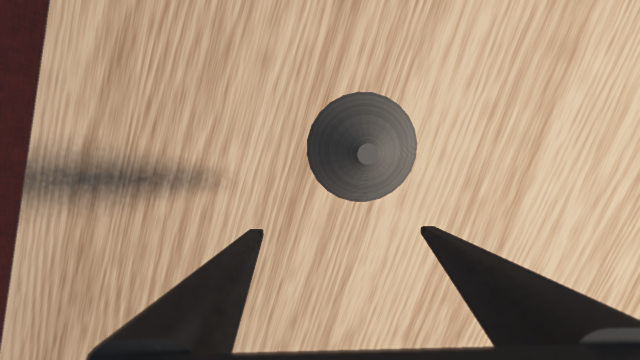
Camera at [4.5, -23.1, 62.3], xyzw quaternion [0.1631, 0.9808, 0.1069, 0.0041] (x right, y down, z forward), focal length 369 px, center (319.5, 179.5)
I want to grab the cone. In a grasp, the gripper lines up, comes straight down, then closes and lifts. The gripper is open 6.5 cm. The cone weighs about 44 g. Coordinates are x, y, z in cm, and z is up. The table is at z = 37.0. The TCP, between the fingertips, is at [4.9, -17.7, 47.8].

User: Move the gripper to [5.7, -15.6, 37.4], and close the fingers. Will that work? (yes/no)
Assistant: no

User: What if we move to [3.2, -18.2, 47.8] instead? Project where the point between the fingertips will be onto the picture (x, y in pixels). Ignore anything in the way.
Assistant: [377, 206]

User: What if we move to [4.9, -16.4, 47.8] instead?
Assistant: [351, 257]
